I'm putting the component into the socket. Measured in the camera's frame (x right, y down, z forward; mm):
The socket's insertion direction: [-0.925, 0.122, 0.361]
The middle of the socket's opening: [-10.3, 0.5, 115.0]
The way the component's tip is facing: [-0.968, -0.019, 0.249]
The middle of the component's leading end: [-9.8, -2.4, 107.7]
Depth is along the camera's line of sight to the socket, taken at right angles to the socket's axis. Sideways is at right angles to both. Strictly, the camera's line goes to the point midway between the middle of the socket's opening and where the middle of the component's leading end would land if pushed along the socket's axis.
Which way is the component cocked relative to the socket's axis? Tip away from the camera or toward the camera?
toward

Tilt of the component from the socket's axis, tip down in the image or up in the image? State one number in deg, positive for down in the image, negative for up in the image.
-9

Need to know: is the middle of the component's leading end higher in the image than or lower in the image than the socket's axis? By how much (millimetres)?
3.0 mm higher

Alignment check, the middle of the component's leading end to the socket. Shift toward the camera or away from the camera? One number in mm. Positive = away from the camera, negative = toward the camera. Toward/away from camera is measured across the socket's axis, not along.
6.5
